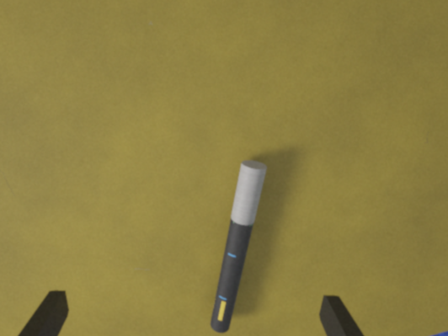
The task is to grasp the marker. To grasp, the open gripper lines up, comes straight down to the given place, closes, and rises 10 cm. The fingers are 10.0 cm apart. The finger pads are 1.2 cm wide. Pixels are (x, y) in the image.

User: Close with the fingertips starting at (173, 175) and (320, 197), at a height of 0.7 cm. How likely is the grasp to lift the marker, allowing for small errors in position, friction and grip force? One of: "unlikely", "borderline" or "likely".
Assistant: likely
